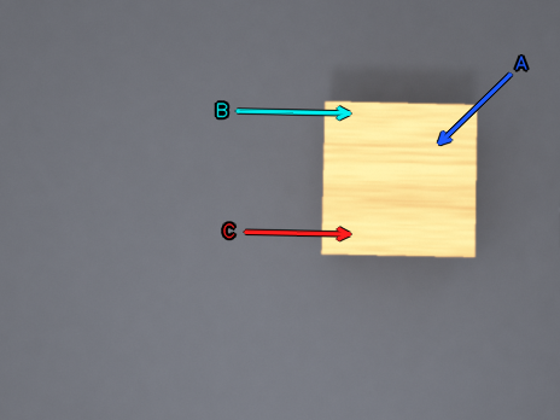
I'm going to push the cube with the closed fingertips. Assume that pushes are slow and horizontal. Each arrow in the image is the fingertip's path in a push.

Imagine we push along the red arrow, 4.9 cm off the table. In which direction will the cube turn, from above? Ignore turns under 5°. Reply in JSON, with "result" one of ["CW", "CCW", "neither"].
{"result": "CCW"}
